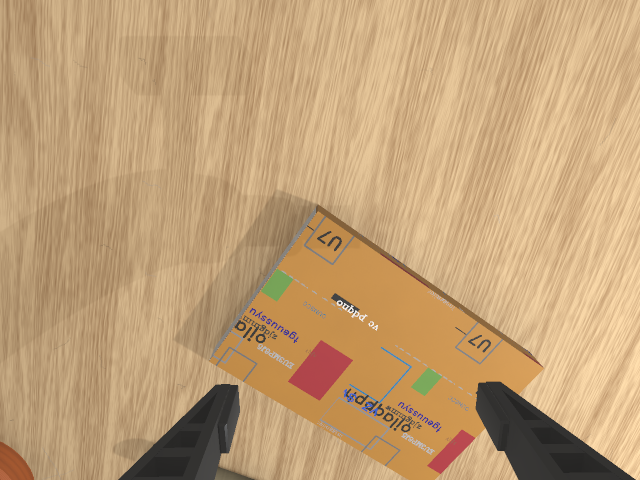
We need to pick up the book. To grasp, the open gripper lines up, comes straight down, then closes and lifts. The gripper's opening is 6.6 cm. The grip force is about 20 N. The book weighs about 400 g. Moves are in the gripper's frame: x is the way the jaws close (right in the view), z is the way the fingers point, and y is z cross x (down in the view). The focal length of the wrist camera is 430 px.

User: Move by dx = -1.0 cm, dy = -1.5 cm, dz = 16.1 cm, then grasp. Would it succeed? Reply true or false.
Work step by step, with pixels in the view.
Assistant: Open fingertips: [267, 214] and [372, 213]
Their height above the table: 1.3 cm
Way in: clear.
The fingers overlap it by 0.8 cm from their tips.
They meet a corner or a slope.
That's too steep for friction to hold.
Answer: false

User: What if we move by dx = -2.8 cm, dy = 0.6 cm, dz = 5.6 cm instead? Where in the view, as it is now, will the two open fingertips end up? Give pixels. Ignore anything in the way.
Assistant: [196, 323] and [358, 321]

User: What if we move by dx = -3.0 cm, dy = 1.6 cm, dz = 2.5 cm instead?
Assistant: [167, 394] and [358, 392]
